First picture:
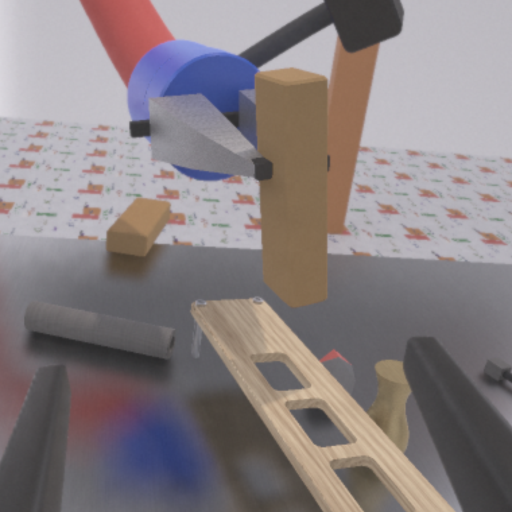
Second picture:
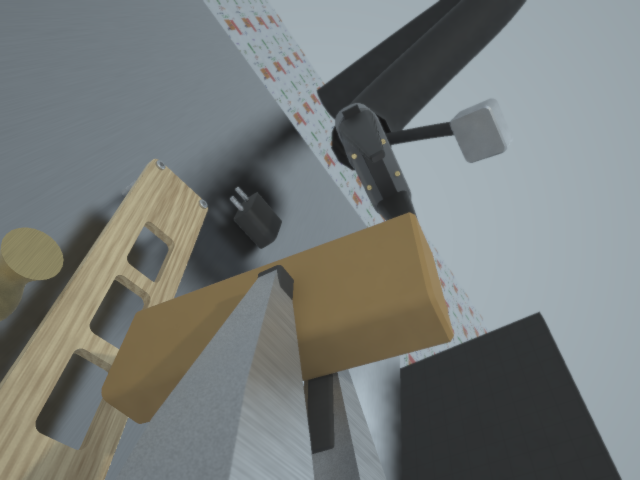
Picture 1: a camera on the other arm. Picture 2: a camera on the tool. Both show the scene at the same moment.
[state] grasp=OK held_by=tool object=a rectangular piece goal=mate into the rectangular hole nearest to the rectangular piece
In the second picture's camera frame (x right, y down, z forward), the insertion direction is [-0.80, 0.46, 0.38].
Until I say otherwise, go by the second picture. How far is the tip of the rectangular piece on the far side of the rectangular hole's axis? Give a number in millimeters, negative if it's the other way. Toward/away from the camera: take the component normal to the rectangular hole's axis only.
-6.4

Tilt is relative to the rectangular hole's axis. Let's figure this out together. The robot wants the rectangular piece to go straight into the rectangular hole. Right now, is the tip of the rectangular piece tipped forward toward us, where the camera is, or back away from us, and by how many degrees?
Forward toward us, 5 degrees.

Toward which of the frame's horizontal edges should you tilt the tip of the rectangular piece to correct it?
Toward the bottom edge
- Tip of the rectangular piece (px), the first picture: [294, 291]
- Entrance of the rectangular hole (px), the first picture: [279, 370]
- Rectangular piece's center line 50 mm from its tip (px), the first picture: [292, 193]
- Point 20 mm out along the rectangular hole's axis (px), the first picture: [285, 336]
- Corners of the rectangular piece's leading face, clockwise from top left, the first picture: [264, 282], [296, 274], [326, 300], [292, 308]
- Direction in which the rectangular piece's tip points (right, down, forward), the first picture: [0.08, 0.89, 0.45]
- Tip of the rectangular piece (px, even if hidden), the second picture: [138, 365]
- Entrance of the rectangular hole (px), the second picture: [80, 396]
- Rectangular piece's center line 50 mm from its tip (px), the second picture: [264, 325]
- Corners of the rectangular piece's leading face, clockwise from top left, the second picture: [137, 312], [168, 341], [139, 423], [99, 395]
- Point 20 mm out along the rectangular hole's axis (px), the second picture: [112, 378]
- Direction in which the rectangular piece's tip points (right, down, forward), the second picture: [-0.90, 0.33, 0.30]
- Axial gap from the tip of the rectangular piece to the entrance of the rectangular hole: 42.0 mm
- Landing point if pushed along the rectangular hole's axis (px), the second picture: [66, 405]
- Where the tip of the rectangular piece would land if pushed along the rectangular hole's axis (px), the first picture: [281, 364]

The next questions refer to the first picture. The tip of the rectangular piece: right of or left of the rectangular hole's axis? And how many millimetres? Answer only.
Right, 0.4 mm
